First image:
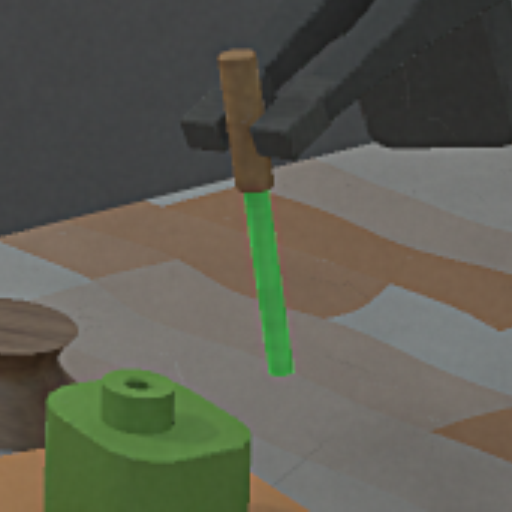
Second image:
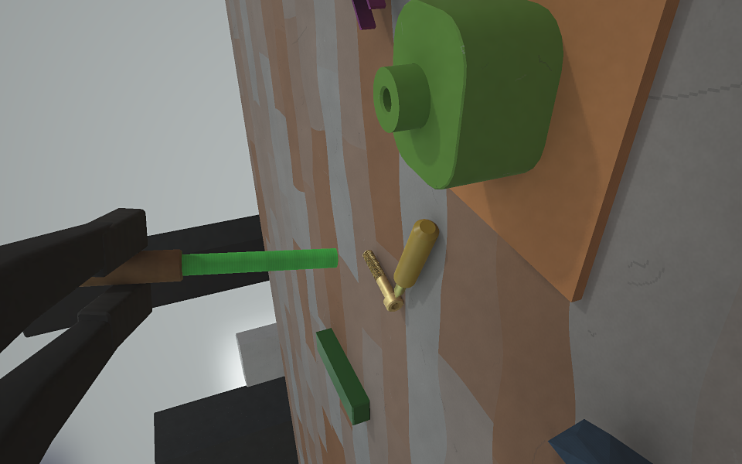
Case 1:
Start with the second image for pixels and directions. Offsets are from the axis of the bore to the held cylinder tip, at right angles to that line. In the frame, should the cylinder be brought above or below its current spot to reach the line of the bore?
Above
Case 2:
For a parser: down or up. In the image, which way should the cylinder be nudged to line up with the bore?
up
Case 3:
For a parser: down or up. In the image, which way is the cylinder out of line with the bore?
down
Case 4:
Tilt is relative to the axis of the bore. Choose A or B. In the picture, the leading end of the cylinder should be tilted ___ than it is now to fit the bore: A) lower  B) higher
B
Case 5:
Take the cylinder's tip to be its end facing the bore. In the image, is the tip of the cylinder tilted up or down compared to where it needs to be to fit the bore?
down
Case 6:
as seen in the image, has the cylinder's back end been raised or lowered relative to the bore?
it's been raised.
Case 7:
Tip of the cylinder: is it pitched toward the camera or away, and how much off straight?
Toward, 2°
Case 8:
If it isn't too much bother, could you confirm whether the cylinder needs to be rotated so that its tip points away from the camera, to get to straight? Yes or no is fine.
Yes
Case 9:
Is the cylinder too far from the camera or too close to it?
Too far from the camera, by 13.8 mm.
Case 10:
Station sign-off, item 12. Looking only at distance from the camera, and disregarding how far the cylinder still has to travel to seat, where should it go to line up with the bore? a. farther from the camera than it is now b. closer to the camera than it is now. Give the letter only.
b
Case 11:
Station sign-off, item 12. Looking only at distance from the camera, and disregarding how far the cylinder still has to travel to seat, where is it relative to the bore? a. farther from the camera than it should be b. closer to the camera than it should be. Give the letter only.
a
